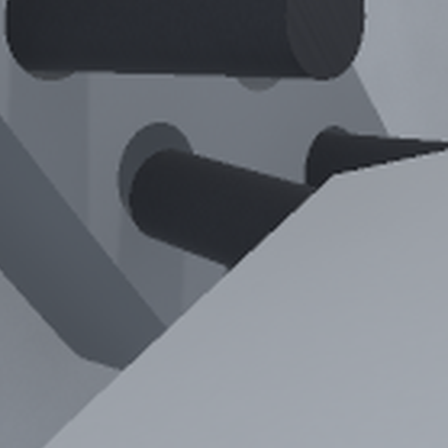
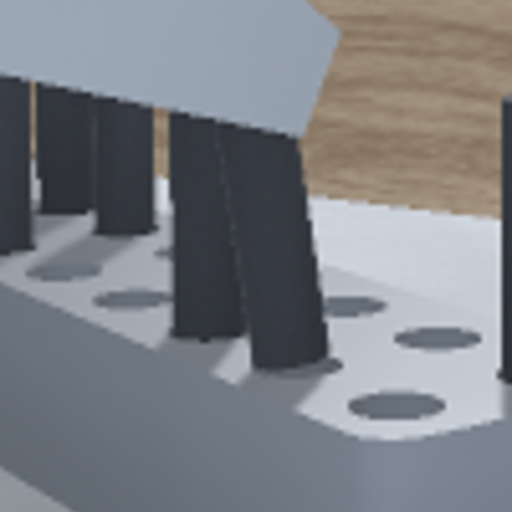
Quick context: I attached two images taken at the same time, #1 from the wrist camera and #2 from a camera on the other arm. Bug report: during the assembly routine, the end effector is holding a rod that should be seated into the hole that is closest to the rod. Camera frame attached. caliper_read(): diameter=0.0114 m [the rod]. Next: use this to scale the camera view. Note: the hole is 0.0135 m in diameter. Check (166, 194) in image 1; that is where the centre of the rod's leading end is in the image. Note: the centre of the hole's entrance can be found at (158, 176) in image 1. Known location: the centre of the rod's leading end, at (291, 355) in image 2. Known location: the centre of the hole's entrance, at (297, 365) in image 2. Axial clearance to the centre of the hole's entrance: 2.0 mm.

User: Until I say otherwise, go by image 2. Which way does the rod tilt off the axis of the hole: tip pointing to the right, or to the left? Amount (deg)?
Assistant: Right, 7°
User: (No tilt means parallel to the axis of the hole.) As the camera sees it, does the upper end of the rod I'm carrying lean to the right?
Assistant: No
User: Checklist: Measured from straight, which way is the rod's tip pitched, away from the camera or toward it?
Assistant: The tip is pitched 4° away from the camera.
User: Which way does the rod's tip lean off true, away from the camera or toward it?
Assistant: Away
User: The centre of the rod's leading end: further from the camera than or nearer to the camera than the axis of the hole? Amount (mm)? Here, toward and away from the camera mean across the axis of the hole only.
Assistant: Nearer, 1.9 mm
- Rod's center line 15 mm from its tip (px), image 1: (245, 220)
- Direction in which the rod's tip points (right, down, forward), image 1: [-0.77, -0.20, 0.61]
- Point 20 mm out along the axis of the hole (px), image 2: (295, 229)
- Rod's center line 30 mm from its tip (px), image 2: (260, 155)
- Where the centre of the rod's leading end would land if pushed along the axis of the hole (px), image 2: (291, 369)
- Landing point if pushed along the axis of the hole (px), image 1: (155, 192)
